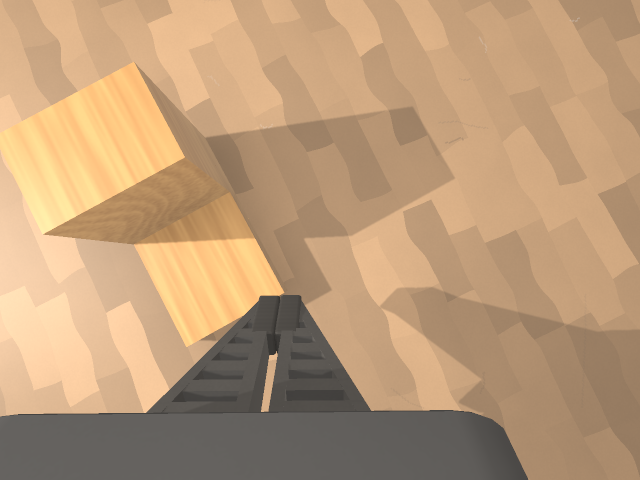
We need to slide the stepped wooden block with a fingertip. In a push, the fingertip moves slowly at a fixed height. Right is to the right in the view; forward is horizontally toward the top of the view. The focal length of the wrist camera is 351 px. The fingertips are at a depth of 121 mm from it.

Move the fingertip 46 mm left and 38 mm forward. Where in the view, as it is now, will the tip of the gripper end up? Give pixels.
[152, 197]

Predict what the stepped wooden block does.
It slides along with almost no turn.

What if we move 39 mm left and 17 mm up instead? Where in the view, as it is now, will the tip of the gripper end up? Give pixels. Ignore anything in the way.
[143, 311]

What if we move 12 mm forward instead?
[281, 271]

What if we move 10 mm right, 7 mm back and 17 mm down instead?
[311, 319]

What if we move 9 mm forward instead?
[281, 278]

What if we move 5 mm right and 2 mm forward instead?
[296, 300]

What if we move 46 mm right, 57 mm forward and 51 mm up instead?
[471, 61]

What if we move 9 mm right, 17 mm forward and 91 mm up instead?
[252, 232]
